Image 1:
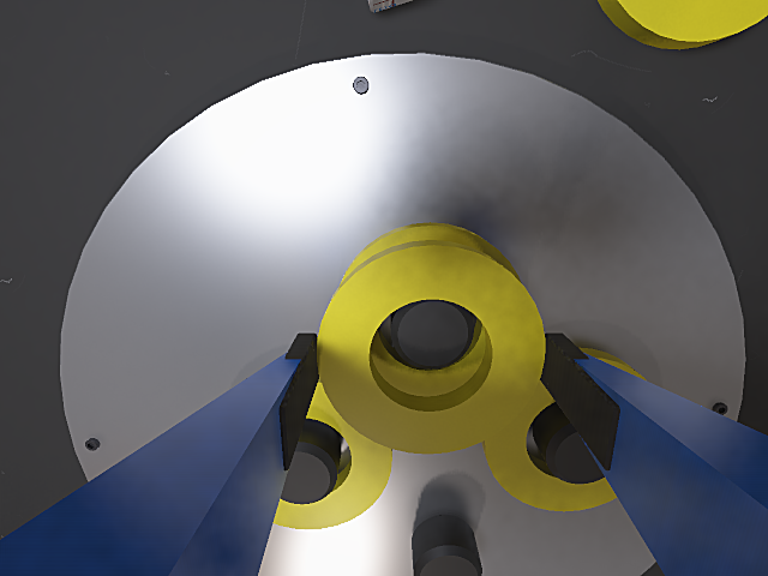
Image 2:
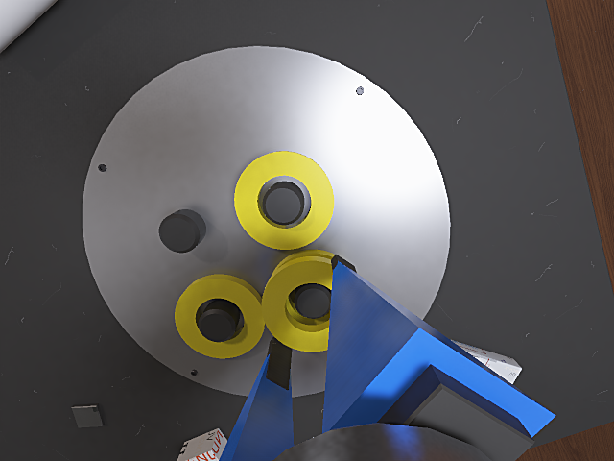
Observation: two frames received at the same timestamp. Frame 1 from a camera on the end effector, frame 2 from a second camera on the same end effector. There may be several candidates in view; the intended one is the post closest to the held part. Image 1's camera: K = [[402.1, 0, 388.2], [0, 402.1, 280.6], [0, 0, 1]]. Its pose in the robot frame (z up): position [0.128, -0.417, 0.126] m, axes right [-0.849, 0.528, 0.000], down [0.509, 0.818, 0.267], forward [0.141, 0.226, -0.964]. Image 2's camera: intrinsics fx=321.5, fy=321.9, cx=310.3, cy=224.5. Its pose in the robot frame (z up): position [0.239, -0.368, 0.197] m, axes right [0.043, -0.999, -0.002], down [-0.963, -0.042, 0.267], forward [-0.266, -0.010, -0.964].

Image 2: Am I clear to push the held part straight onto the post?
Yes. It's lined up and straight, so guide it straight on.
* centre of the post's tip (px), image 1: (433, 334)
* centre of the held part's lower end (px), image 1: (428, 345)
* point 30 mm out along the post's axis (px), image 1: (448, 391)
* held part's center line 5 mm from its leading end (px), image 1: (429, 353)
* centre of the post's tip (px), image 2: (313, 303)
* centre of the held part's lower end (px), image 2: (312, 301)
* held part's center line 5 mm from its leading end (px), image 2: (312, 306)
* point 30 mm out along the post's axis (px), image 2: (313, 332)
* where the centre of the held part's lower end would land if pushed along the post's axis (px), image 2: (312, 299)
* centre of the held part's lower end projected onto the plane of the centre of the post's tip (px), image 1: (427, 341)
